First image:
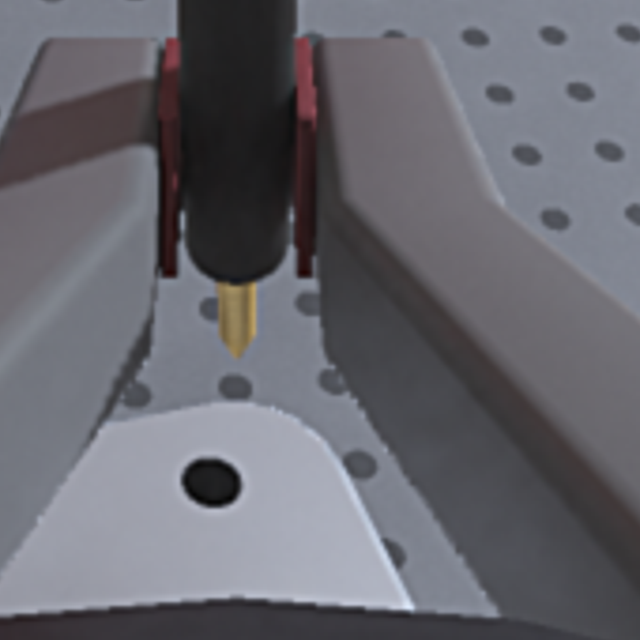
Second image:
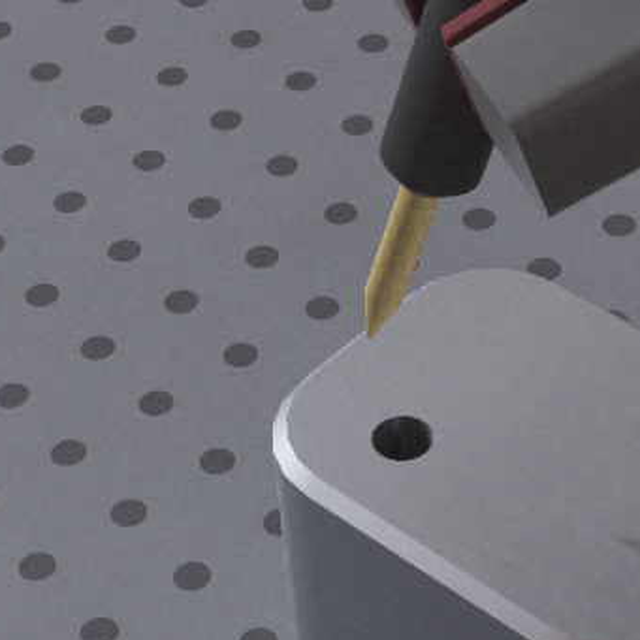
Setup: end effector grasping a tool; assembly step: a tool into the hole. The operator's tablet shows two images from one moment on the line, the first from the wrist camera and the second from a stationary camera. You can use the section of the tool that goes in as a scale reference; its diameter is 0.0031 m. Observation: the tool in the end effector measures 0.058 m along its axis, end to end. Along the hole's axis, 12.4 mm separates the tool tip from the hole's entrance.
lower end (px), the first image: (237, 357)
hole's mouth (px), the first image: (211, 482)
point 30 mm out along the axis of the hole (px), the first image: (264, 220)
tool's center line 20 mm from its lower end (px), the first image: (237, 228)
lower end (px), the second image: (369, 336)
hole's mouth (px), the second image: (402, 438)
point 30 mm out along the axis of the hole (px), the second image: (388, 157)
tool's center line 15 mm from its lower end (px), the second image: (418, 196)
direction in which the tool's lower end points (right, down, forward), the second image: [-0.24, 0.63, 0.74]
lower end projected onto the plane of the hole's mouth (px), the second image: (376, 445)
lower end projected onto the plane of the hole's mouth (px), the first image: (216, 460)

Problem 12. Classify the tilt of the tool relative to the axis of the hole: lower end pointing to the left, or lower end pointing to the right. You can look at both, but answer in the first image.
right

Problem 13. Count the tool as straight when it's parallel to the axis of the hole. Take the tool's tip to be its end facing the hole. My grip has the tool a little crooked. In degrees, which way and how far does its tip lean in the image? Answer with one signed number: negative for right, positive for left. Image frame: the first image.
-5.5°

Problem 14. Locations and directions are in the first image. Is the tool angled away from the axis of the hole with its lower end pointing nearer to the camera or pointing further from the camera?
further

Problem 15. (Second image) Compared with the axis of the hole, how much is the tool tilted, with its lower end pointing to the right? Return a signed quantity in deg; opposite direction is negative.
-16.8

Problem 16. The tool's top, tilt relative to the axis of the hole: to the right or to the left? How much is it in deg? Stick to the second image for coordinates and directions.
16.8° right
